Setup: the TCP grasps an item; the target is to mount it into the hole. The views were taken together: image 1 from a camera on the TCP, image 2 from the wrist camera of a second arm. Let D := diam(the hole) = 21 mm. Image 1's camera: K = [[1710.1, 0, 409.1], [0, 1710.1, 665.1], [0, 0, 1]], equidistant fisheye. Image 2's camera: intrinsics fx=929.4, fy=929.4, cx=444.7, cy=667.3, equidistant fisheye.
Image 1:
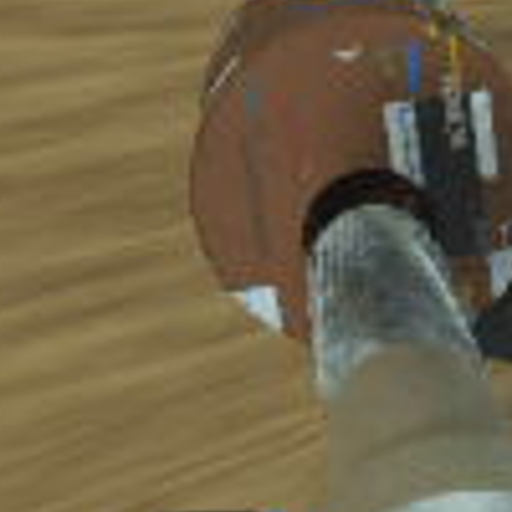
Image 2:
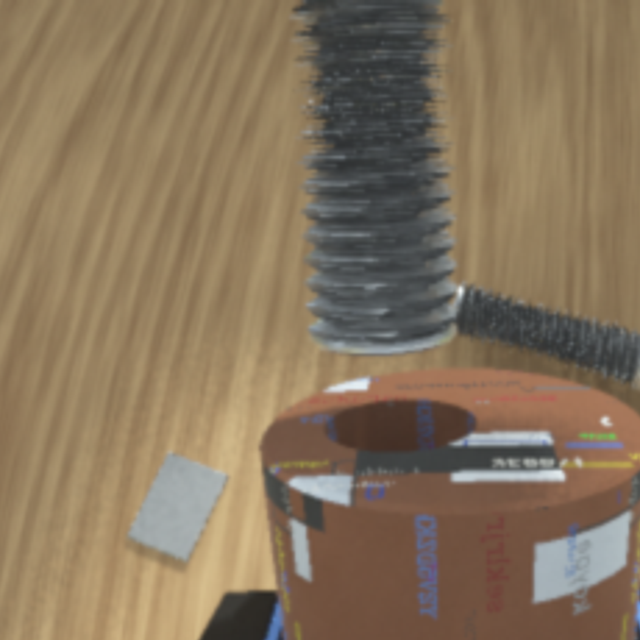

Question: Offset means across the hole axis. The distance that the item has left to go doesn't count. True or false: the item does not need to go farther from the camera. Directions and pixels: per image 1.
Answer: True
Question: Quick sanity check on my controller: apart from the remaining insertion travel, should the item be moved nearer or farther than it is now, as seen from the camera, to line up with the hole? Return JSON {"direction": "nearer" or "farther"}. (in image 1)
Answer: {"direction": "nearer"}
